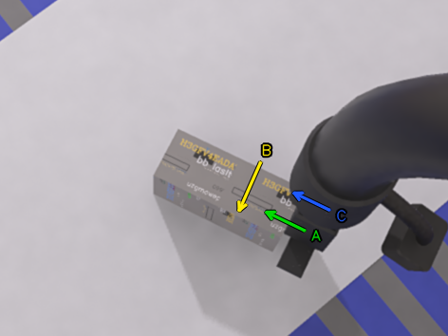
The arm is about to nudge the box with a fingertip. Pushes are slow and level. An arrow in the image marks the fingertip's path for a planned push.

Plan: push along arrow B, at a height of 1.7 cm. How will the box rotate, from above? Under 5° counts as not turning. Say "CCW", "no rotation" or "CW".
CW

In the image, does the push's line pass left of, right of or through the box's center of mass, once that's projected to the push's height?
Right of it

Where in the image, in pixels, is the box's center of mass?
[226, 191]

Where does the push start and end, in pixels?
From [260, 162] to [239, 210]
